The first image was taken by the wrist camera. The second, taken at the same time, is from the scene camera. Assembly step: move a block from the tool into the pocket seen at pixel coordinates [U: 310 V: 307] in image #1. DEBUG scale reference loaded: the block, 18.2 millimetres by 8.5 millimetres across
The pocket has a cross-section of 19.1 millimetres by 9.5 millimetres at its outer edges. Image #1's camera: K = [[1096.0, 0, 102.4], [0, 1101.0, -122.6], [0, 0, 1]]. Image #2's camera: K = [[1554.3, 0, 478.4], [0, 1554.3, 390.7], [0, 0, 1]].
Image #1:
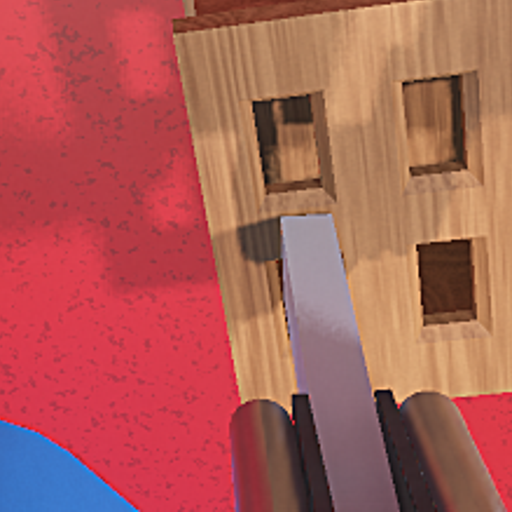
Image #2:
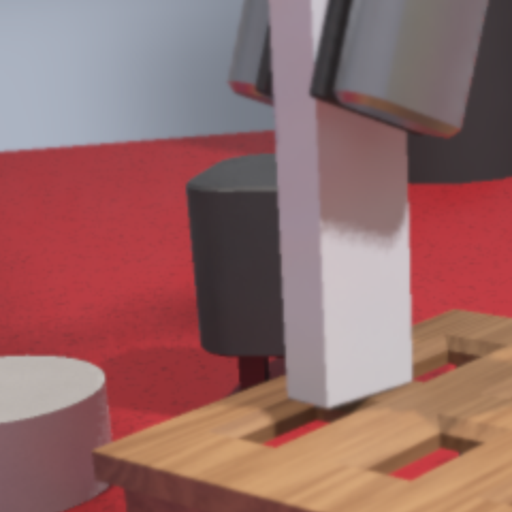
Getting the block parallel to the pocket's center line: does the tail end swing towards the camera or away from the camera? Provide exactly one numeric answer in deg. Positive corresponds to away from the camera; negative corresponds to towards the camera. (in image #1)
2.4
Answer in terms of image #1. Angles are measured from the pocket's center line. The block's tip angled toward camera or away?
away
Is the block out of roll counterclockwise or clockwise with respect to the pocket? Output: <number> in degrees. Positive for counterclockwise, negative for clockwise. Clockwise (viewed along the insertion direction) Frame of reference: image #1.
-4.5
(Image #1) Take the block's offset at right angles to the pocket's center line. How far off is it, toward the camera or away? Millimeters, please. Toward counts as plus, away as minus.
+11.9 mm
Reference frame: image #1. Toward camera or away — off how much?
11.9 mm toward the camera.
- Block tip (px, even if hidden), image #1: [307, 257]
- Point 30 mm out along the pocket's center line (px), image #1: [338, 461]
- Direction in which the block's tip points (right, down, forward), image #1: [0.04, -0.38, 0.93]
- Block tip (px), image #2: [351, 391]
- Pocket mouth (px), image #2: [295, 416]
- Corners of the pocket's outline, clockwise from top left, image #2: [226, 429], [314, 393], [362, 403], [274, 441]
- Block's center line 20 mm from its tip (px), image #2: [346, 262]
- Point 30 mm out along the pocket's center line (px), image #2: [280, 215]
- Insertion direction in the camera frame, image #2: [0.03, 0.95, 0.31]
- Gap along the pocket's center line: 0.5 mm
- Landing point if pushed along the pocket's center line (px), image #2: [351, 394]
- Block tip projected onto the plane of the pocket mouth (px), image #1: [306, 254]
